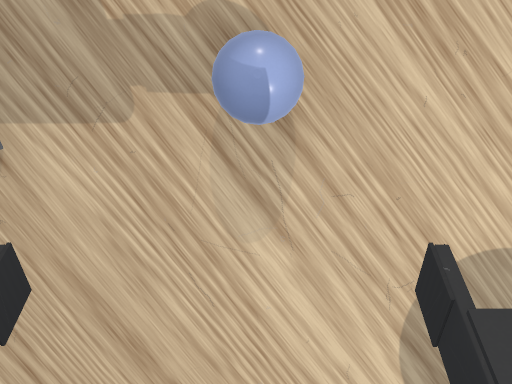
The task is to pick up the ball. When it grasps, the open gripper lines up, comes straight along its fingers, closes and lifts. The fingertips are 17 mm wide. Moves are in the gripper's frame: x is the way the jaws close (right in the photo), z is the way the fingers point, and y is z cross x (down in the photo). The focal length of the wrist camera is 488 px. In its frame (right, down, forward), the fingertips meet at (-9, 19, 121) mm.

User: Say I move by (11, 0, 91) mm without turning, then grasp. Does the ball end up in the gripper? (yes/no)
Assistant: yes
